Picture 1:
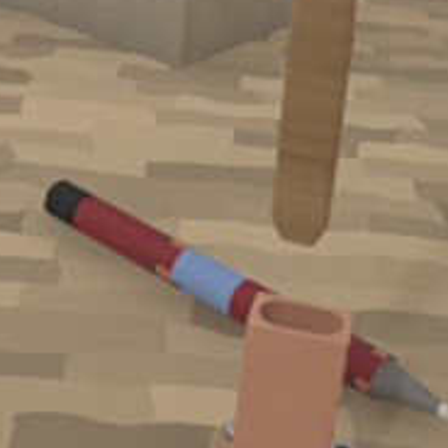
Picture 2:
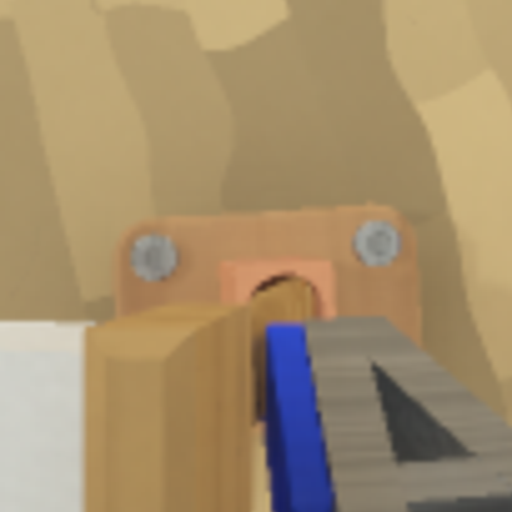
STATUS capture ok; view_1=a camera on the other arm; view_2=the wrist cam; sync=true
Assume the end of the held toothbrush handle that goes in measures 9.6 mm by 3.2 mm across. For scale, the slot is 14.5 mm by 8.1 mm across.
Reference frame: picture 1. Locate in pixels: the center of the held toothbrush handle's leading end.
[297, 240]
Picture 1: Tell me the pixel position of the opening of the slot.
[301, 317]
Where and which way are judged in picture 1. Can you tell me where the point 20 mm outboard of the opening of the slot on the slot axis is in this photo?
[316, 213]
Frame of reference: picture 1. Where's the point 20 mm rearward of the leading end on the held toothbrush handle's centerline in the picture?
[309, 138]
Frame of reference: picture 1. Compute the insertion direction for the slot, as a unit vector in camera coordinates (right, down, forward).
[-0.09, 0.92, 0.38]
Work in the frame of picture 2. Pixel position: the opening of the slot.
[287, 338]
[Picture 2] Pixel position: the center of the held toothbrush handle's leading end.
[298, 323]
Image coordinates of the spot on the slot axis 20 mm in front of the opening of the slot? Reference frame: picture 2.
[305, 350]
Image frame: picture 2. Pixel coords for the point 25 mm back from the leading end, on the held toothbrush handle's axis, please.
[282, 339]
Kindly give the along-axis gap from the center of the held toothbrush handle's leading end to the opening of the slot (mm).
14.4 mm
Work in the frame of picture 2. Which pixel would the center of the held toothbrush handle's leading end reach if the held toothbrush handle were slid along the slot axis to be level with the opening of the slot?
[286, 316]
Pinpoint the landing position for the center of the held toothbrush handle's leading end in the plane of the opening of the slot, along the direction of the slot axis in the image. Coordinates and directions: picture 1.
[287, 314]
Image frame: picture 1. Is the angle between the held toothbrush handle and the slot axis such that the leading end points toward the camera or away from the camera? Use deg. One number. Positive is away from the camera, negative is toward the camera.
8
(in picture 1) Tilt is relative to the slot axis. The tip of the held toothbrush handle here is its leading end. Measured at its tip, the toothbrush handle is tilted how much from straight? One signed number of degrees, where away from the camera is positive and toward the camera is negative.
+8°
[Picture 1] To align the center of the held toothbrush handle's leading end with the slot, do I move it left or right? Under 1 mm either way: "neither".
right
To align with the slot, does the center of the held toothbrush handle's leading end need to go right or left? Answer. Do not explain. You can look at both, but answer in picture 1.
right
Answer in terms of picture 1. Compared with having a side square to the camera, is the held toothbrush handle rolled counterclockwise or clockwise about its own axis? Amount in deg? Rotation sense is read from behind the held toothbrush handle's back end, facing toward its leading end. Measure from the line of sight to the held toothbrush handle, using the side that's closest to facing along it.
clockwise, 8°
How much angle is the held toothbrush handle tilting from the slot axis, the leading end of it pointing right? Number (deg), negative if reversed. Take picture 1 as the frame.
1
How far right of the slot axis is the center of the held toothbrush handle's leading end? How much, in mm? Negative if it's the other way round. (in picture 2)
-0.1
